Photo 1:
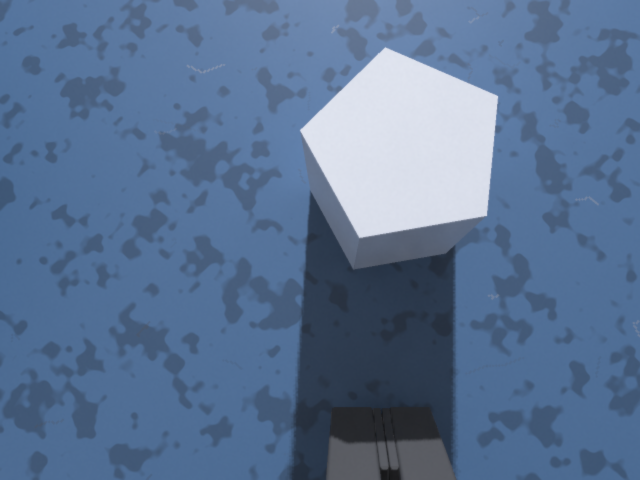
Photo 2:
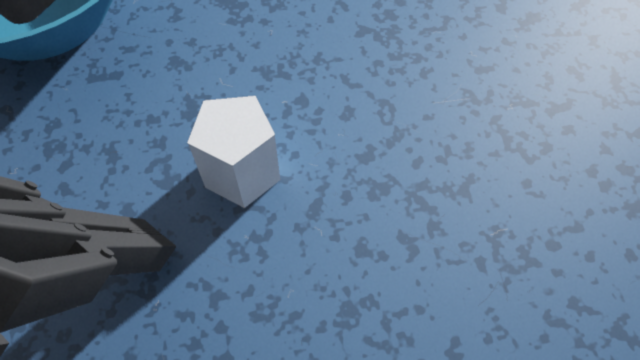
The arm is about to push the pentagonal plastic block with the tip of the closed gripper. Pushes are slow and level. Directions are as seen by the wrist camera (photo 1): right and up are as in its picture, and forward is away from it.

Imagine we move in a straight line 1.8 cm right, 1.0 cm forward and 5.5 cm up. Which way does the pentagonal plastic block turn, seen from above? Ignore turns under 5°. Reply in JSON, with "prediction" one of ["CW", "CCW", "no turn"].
{"prediction": "CCW"}
